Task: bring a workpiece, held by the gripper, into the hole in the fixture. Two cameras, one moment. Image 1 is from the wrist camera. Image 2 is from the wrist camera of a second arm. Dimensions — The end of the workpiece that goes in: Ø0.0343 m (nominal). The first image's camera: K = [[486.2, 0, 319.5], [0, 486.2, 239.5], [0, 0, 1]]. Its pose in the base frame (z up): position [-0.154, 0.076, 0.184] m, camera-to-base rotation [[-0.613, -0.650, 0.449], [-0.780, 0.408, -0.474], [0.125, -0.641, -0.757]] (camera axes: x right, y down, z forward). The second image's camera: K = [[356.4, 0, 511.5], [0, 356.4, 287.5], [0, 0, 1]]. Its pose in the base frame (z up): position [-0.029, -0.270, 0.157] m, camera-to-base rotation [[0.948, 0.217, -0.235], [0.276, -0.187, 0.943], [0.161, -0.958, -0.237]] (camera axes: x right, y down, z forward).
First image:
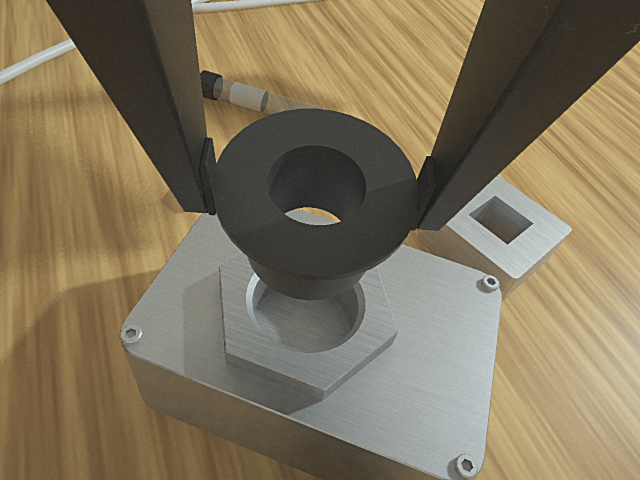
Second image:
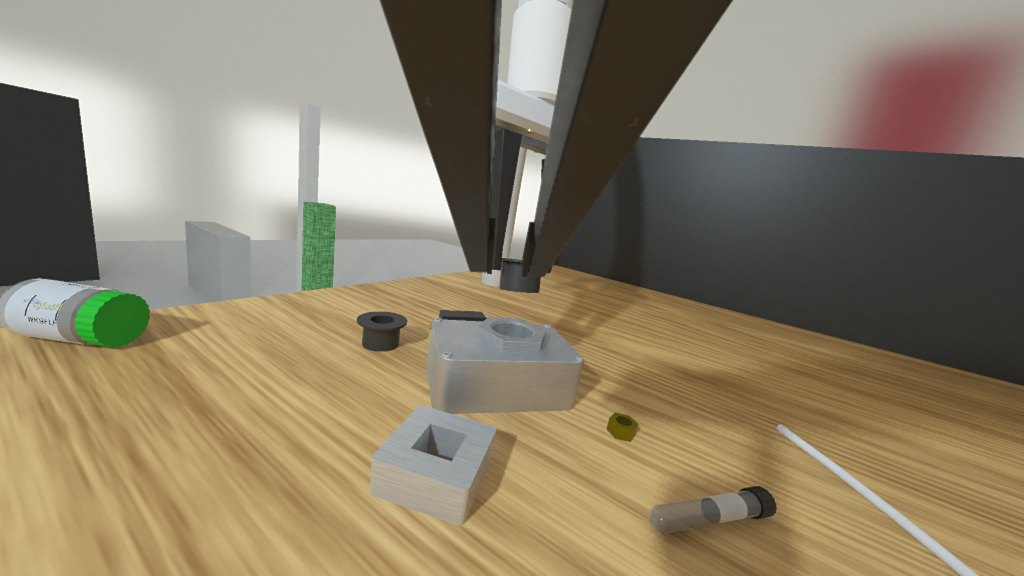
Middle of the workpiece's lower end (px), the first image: (309, 241)
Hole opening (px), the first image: (306, 298)
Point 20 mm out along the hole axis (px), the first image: (313, 260)
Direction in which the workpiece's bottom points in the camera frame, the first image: [-0.08, 0.51, 0.86]
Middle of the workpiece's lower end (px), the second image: (519, 290)
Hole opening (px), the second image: (513, 328)
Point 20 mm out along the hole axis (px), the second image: (516, 306)
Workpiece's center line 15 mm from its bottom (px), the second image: (520, 272)
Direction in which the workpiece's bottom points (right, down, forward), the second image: [-0.09, 0.99, 0.08]
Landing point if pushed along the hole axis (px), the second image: (512, 326)
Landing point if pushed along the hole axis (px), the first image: (298, 307)

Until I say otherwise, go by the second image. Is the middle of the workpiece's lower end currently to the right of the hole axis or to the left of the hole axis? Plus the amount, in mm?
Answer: 0 mm

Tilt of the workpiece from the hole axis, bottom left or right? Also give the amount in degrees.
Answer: 4 deg right

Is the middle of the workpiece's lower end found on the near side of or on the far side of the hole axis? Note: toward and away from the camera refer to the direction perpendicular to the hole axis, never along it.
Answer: Far side

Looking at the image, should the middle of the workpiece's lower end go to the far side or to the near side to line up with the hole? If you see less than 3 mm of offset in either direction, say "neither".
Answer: Near side

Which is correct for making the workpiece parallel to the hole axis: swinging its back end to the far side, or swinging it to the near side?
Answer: Near side

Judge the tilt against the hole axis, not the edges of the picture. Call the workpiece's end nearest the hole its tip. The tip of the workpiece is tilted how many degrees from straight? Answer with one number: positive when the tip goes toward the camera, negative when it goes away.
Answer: +9°
